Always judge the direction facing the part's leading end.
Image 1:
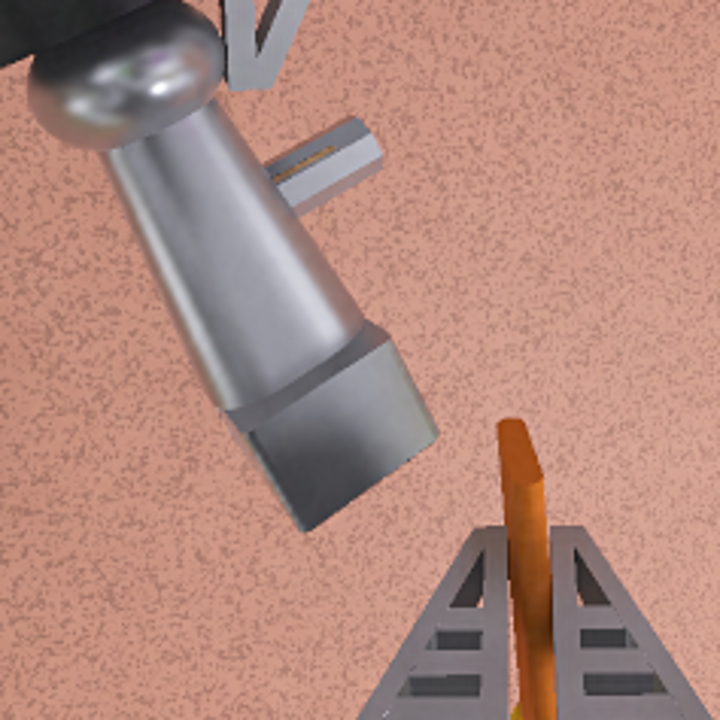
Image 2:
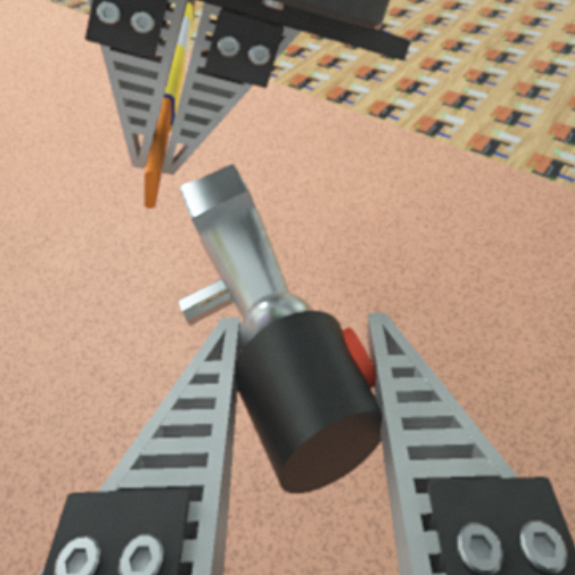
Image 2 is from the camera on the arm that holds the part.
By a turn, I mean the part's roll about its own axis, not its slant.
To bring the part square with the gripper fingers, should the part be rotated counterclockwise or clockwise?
counterclockwise
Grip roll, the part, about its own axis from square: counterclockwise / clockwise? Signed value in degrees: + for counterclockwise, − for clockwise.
-10
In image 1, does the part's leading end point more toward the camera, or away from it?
away
